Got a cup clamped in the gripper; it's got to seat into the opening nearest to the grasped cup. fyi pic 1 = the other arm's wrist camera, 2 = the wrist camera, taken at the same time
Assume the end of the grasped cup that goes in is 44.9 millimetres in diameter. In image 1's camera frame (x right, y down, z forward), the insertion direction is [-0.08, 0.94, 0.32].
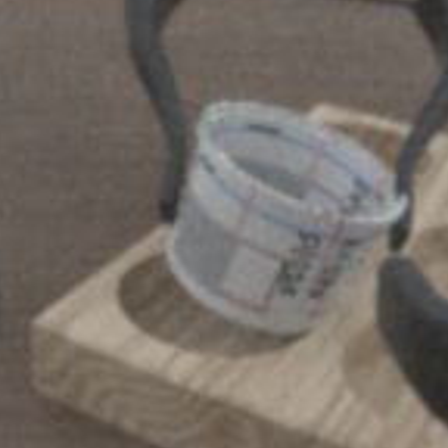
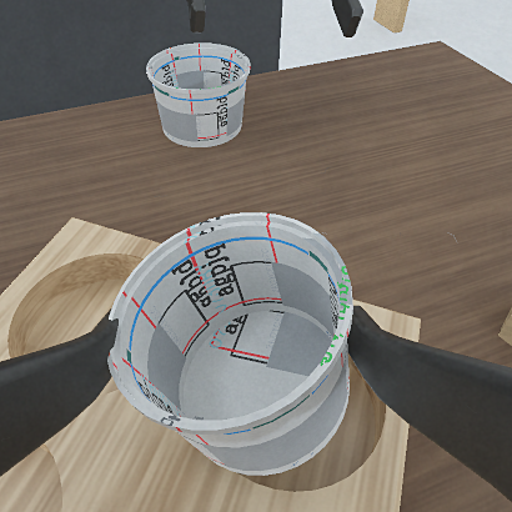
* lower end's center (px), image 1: (249,275)
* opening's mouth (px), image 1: (218,297)
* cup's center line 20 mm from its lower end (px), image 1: (279,212)
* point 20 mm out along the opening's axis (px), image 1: (226,229)
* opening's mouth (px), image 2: (287,384)
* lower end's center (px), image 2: (261,381)
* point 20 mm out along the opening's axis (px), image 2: (292,345)
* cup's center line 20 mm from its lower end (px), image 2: (242,341)
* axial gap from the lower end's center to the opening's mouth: 6.2 mm
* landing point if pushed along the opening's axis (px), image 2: (261,392)
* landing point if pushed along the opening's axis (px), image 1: (246,295)
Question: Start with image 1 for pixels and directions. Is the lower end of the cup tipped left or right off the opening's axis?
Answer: left
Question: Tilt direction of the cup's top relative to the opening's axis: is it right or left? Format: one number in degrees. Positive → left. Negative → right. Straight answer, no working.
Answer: -15
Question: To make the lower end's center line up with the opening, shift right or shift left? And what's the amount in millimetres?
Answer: left, 7.3 mm
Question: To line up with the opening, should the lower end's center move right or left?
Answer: left
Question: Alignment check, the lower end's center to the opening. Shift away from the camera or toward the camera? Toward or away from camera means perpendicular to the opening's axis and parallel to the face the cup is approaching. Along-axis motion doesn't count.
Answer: toward
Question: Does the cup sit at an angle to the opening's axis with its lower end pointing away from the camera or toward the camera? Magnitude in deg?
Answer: away, 1°
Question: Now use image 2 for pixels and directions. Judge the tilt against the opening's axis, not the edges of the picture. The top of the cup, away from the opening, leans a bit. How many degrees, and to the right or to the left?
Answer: 15° to the left
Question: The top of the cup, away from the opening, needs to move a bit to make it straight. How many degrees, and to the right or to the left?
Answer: 15° to the right
